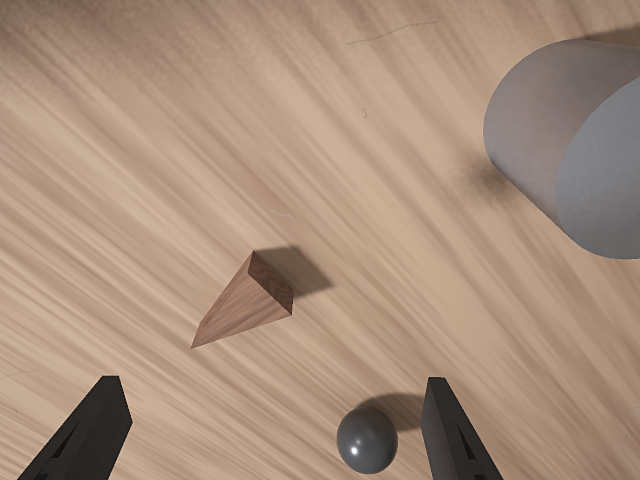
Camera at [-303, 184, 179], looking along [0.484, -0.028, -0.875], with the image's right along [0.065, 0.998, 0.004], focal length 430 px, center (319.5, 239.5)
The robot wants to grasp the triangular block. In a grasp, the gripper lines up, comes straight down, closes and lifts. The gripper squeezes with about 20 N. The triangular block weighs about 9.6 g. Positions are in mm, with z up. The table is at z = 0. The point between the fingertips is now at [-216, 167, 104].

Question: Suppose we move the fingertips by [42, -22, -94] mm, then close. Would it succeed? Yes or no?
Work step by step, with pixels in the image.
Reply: Open fingertips: [180, 307] and [333, 308]
Their height above the table: 10 mm
Way in: clear.
The fingers overlap it by 10 mm from their tips.
Width at the pads: 38 mm
Once gripped, the pads press on it head-on.
Weight: about 9.6 g
Center of mass: [245, 300], 4 mm horizontally from the middle of where it's gripped
The pads can hold that.
Answer: Yes

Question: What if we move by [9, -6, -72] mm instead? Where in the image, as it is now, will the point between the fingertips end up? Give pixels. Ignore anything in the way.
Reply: [278, 273]

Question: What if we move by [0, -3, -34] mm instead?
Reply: [276, 316]

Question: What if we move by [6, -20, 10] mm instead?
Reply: [190, 456]

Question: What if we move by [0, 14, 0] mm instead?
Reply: [331, 396]
